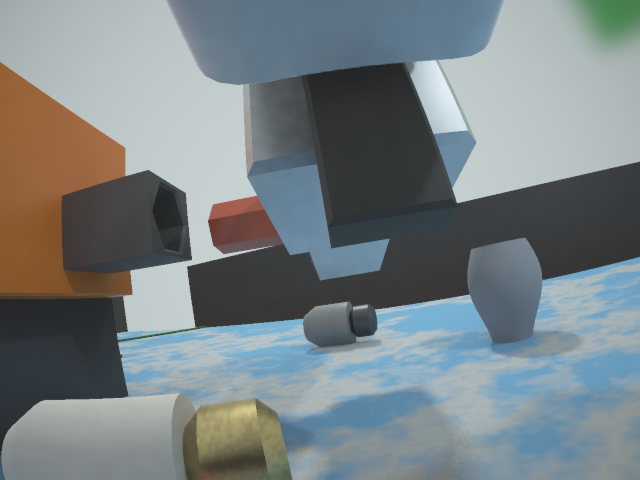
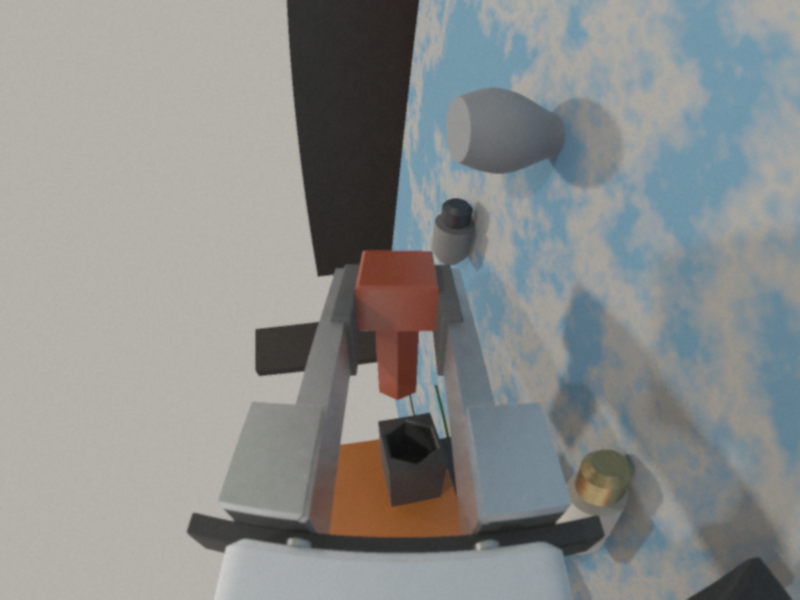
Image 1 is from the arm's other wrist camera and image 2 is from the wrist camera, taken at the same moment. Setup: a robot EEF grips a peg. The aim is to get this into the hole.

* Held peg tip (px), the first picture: x=216, y=229
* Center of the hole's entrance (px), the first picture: x=171, y=218
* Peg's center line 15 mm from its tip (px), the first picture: x=253, y=223
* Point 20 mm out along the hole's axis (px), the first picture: x=229, y=207
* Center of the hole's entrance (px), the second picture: x=411, y=441
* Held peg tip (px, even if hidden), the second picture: x=397, y=385
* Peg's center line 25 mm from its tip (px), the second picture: x=397, y=346
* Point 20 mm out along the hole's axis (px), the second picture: x=412, y=413
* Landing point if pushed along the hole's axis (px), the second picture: x=397, y=392
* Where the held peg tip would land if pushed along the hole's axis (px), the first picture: x=203, y=232

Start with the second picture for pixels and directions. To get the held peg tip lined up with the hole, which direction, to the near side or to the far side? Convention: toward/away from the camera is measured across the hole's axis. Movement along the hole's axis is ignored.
Near side

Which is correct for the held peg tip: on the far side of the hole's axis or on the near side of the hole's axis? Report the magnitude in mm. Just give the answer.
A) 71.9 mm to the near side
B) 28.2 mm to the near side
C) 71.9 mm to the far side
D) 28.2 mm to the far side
D

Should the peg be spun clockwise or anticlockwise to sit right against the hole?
anticlockwise

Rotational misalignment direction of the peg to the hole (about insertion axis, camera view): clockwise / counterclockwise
clockwise
